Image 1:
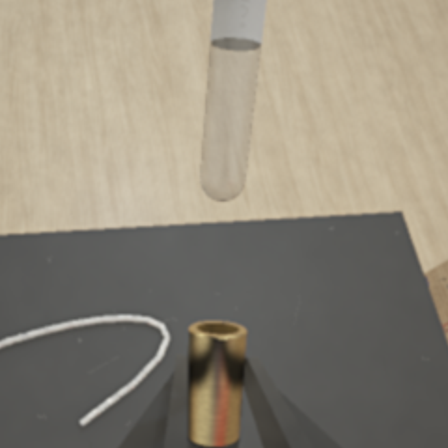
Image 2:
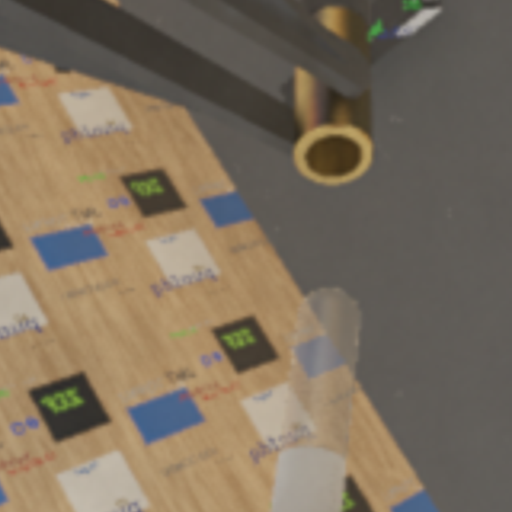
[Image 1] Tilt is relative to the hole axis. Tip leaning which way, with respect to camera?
Away from the camera.

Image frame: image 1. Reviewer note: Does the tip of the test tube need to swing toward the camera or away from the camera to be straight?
The tip needs to swing 6° toward the camera.

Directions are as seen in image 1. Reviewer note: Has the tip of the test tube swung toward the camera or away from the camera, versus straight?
The tip has swung 6° away from the camera.

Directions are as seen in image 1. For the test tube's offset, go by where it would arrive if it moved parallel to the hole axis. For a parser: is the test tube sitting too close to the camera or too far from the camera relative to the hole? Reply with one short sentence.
It is too close to the camera.

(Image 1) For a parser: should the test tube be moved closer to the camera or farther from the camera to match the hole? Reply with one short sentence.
It should be moved farther from the camera.

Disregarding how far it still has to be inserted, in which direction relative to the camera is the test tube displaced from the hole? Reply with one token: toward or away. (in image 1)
toward

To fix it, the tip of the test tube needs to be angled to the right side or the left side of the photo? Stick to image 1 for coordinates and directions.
It needs to be angled to the right side.

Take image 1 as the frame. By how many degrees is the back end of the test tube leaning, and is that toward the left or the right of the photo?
3°, toward the right.

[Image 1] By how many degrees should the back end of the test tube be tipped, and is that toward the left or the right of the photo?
3°, toward the left.

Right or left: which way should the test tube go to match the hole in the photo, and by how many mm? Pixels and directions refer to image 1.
Right, 1.2 mm
